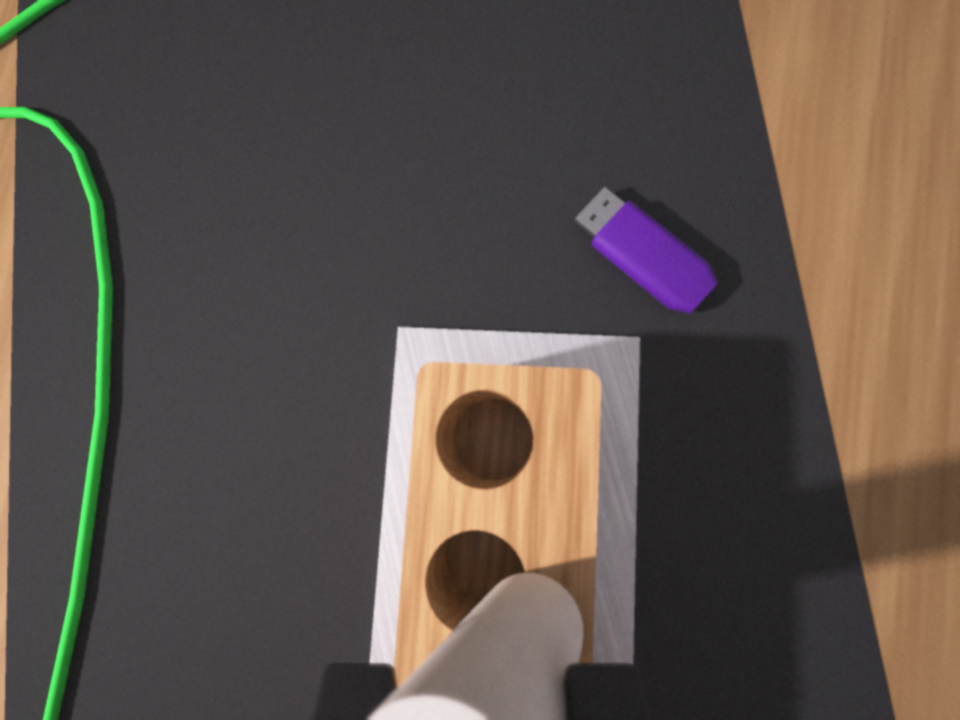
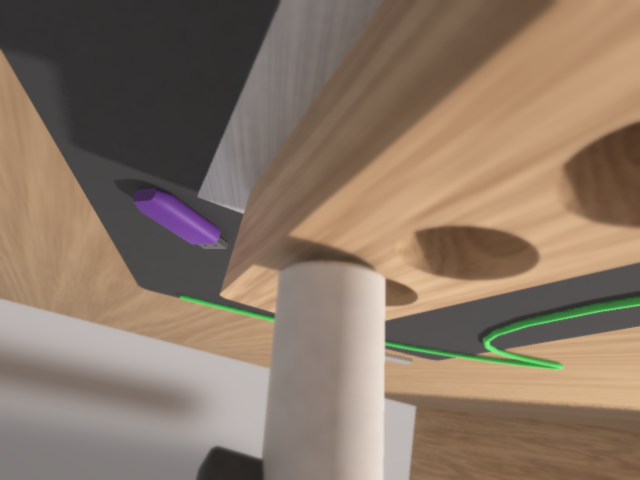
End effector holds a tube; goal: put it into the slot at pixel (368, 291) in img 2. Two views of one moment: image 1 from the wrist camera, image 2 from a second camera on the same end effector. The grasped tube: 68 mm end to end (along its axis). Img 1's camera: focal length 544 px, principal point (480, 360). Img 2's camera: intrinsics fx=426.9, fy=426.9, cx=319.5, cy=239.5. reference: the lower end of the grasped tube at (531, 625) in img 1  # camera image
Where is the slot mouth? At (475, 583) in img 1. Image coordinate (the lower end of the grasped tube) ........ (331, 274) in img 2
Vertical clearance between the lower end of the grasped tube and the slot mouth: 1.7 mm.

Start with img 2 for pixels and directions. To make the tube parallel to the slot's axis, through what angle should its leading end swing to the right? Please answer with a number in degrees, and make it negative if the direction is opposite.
7

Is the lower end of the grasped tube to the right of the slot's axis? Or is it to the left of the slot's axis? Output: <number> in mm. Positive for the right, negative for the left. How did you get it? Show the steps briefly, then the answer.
Leading end at (331, 274), slot at (368, 291)
Gap along the axis ≈ 1.7 mm
Pushed straight in, it lands at (333, 267)
Its miss has a component of 38.5 px to the left
Scale that way ≈ 4.32 px/mm
Offset = 38.5 / 4.32 = 8.9 mm
Final answer: -8.9

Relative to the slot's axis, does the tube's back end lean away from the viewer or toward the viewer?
away

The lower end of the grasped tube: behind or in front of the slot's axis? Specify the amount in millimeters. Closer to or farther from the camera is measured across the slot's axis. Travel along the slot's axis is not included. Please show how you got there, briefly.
Img 2: leading end at (331, 274), slot at (368, 291)
Img 1: leading end at (531, 625), slot at (475, 583)
Let g be the gap along the axis, d the offset away from img 2's camera, and s the offset to the right in img 2
s ≈ -8.9 mm
In img 2 it looks -2.3 mm out along the axis: 0.95 g + 0.3 d + 0.01 s = -2.3
In img 1 it looks 3.1 mm out along the axis: 0.26 g - 0.69 d + 0.68 s = 3.1
Solving: g = 1.7 mm, d = -12.6 mm
Final answer: in front, 12.6 mm
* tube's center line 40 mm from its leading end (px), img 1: (492, 701)
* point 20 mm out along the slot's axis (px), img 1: (464, 609)
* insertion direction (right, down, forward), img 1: [0.10, 0.15, 0.98]
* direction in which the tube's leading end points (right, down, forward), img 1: [0.25, 0.17, 0.95]
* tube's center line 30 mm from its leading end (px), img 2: (324, 423)
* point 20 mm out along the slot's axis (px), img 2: (355, 374)
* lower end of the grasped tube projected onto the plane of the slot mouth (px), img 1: (531, 622)
